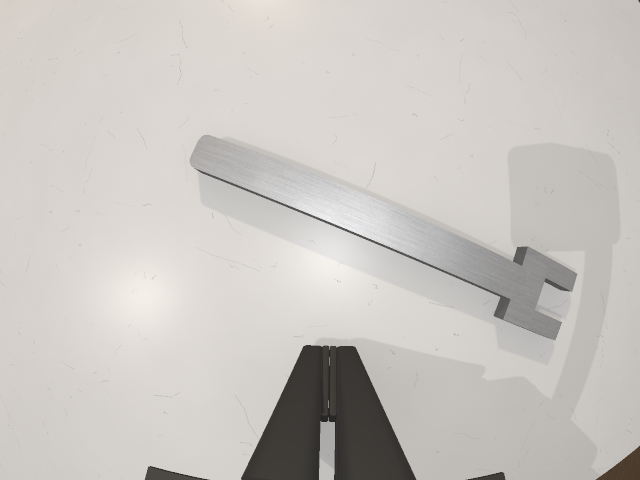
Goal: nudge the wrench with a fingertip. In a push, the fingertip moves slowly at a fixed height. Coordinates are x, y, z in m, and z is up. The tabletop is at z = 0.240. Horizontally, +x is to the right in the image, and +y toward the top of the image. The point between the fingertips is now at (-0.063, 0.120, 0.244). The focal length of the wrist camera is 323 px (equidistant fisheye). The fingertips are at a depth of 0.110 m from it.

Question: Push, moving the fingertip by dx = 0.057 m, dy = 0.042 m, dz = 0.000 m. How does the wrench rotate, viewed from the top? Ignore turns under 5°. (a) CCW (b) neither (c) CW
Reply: a

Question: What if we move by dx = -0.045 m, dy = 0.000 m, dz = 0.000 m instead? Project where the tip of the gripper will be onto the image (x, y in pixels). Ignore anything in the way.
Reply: (207, 345)
